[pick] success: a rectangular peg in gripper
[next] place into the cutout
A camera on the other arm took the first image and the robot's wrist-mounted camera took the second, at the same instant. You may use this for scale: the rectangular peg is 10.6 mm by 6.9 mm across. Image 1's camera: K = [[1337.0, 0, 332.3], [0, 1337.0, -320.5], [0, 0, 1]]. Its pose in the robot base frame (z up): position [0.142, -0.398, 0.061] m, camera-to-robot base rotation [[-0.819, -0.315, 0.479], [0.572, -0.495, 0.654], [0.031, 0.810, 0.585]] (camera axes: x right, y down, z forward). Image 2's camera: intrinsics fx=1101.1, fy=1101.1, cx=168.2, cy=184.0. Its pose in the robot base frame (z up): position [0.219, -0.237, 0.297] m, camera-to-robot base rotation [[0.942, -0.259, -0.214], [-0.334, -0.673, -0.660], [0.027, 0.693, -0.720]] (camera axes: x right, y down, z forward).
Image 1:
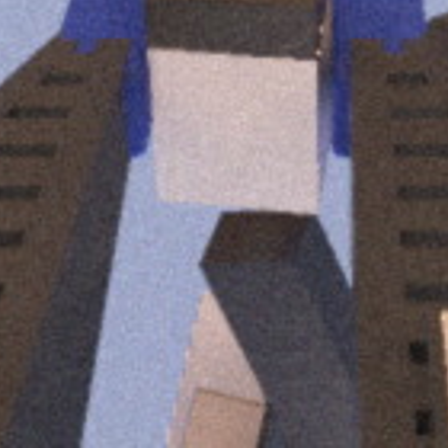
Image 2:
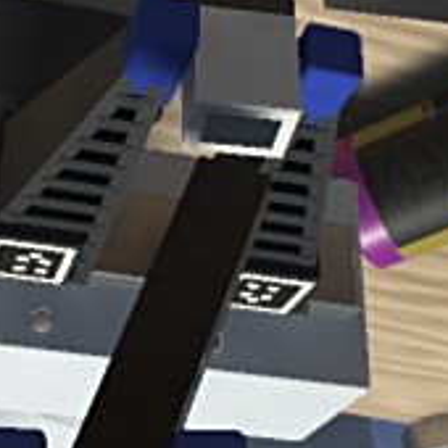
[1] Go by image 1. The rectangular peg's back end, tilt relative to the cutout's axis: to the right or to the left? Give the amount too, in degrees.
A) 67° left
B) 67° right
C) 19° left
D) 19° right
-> D
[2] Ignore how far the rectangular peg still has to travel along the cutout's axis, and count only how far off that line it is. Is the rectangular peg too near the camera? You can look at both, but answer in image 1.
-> Yes
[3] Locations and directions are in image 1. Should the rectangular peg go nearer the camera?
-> No
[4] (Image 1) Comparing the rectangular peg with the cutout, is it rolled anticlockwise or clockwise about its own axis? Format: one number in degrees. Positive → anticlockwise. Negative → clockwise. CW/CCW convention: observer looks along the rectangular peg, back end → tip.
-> 9
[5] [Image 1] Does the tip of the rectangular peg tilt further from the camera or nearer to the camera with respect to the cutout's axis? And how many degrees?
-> Further, 4°
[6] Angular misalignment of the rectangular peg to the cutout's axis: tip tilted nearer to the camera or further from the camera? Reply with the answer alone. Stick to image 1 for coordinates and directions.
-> Further
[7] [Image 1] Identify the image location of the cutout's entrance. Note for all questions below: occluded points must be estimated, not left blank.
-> [248, 166]
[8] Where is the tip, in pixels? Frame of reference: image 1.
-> [256, 235]
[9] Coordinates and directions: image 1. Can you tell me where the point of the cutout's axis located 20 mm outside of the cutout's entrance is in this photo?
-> [255, 315]
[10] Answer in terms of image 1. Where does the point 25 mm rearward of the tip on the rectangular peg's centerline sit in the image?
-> [340, 409]
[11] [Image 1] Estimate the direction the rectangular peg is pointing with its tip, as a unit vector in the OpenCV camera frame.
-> [-0.34, -0.88, -0.33]
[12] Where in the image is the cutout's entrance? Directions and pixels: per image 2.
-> [240, 131]
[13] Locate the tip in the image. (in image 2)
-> [234, 179]
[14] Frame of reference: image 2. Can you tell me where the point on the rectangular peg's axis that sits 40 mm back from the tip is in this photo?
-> [133, 427]
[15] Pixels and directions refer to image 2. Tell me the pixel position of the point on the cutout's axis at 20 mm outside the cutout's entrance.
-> [243, 251]
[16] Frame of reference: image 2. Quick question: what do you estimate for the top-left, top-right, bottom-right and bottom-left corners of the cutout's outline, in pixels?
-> [207, 112], [283, 120], [271, 149], [198, 142]
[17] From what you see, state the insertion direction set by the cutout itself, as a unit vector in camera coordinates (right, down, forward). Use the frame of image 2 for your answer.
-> [0.01, -0.84, 0.55]
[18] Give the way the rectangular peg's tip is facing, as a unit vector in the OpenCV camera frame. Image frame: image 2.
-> [0.34, -0.75, 0.56]
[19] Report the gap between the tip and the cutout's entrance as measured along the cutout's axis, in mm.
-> 7.5 mm
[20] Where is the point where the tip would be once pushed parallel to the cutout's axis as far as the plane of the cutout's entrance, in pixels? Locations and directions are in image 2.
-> [233, 136]
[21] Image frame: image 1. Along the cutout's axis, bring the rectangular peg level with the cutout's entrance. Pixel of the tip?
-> [253, 177]
